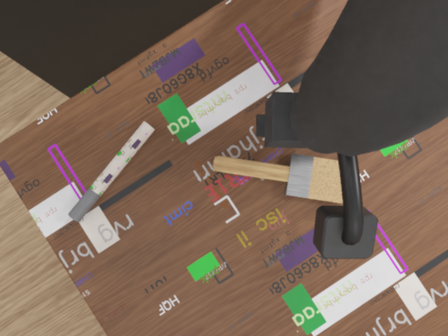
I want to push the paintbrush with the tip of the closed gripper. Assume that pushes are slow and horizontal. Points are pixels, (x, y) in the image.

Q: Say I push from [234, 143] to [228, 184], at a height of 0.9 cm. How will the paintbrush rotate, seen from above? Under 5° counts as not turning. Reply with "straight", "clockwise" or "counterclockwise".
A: counterclockwise
